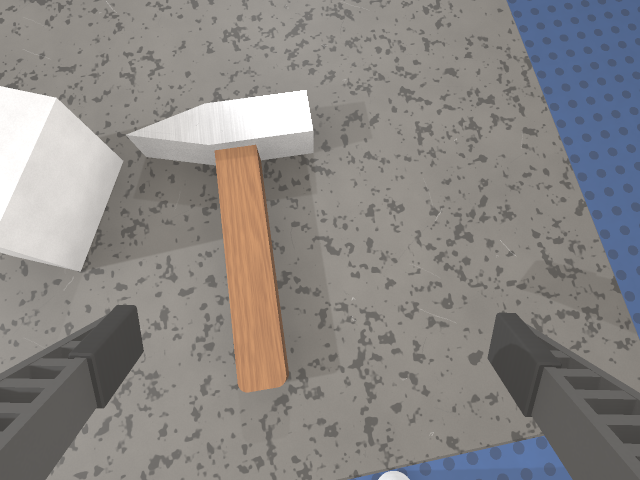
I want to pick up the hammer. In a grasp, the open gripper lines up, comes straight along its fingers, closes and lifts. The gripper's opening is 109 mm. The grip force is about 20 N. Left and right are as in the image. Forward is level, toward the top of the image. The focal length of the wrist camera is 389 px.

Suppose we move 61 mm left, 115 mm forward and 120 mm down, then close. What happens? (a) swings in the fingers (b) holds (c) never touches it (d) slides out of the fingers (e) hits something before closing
b

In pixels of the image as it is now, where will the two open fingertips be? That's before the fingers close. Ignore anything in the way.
(148, 163) and (307, 166)

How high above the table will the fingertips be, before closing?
15 mm

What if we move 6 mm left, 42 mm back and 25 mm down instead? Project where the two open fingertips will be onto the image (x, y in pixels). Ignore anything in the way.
(141, 458) and (457, 464)

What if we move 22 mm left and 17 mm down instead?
(99, 330) and (408, 336)

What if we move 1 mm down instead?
(142, 329) and (490, 336)
